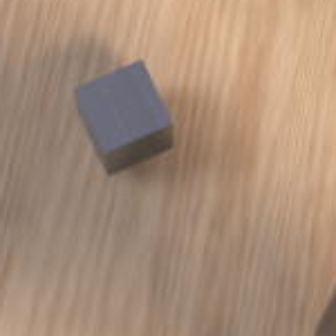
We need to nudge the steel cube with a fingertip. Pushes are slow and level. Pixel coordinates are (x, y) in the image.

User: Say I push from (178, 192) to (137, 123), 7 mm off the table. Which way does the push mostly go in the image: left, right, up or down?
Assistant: up

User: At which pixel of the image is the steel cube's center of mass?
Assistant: (124, 118)

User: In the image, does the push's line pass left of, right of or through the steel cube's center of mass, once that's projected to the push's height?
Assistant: Right of it

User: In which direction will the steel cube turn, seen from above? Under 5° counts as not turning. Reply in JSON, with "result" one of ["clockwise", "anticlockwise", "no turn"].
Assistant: {"result": "anticlockwise"}
